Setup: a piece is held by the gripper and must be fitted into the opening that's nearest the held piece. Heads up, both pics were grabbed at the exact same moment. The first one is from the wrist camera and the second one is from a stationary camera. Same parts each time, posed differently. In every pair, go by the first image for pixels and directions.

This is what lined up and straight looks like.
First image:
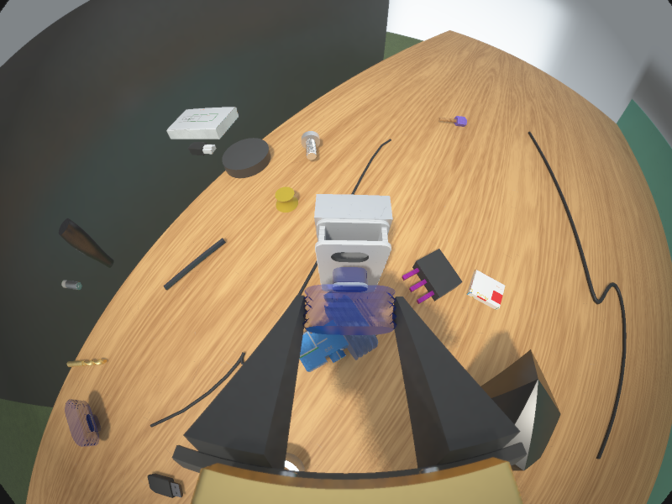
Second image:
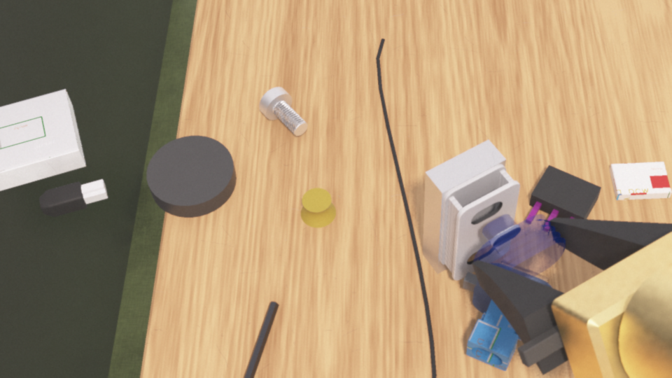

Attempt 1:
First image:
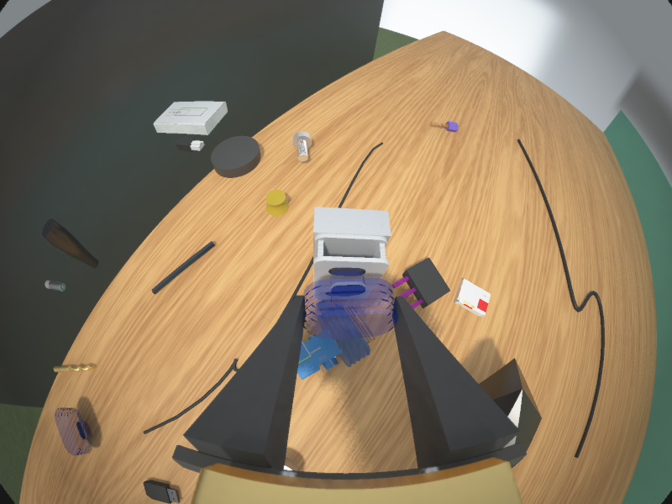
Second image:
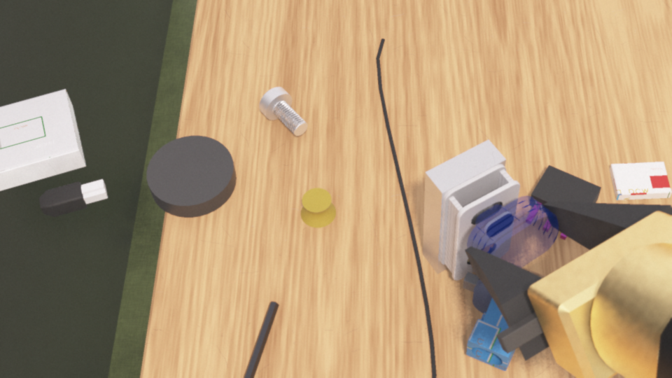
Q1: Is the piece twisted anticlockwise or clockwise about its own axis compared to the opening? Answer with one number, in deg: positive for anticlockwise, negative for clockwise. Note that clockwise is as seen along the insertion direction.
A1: +5

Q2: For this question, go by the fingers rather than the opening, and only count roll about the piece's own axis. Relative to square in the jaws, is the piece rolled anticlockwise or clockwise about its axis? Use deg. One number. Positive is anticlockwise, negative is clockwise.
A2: +1

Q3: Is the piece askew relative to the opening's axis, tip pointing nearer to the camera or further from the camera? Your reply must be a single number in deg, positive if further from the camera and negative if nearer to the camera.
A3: +17

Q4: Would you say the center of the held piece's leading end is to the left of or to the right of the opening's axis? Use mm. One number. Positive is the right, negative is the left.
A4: -0.1

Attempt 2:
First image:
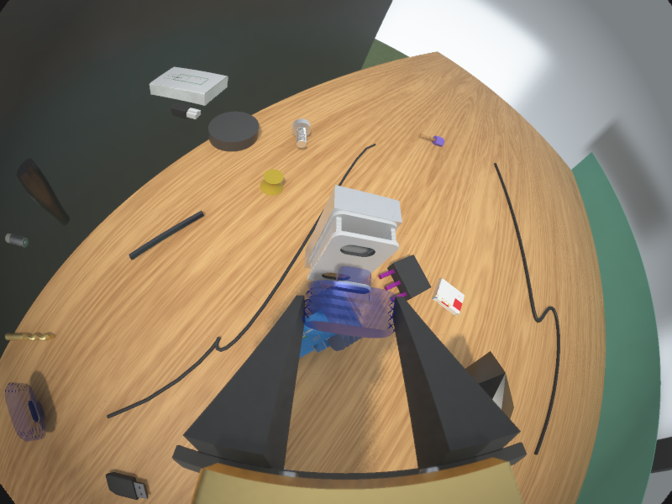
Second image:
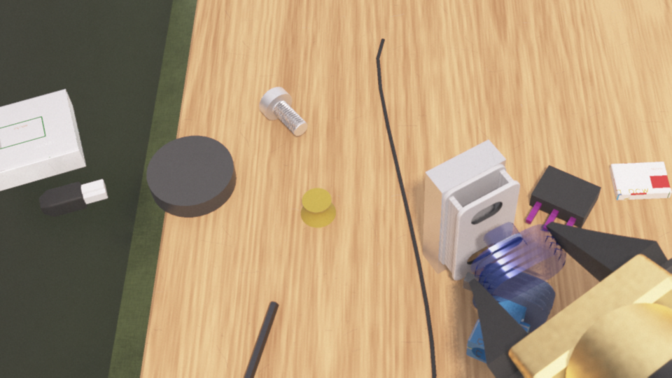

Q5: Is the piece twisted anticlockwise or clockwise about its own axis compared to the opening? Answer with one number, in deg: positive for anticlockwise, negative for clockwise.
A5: +10

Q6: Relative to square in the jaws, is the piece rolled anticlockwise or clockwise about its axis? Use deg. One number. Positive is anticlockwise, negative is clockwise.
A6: -7

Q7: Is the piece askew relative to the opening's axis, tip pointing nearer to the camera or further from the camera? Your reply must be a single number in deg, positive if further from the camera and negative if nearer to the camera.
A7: +2

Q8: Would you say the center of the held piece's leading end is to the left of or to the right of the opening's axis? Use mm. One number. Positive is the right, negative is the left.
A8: -1.9

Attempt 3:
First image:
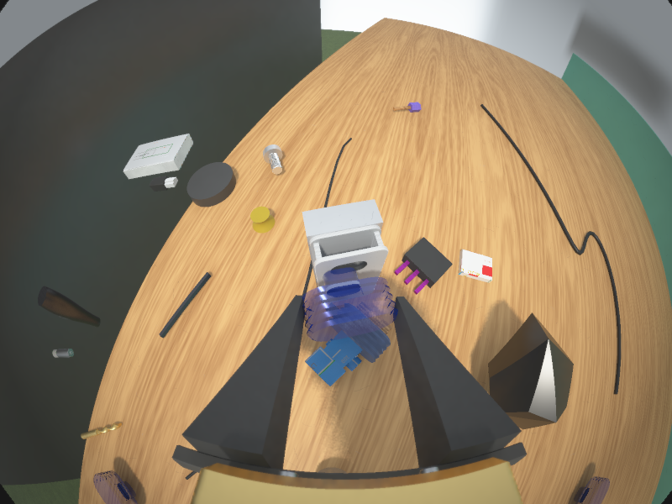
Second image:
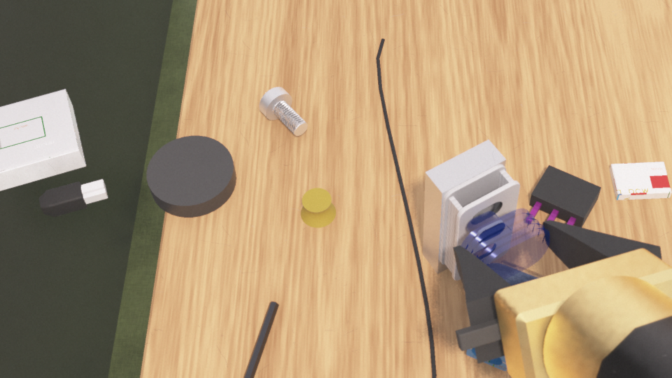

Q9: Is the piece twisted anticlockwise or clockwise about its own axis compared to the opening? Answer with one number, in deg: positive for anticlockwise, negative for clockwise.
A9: -6

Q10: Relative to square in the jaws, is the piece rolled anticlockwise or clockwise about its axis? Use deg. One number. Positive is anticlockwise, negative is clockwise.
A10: -4

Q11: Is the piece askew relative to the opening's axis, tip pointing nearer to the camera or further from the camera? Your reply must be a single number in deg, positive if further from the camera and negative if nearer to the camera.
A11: +7

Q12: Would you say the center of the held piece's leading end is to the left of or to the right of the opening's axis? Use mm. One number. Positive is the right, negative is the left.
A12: -6.3
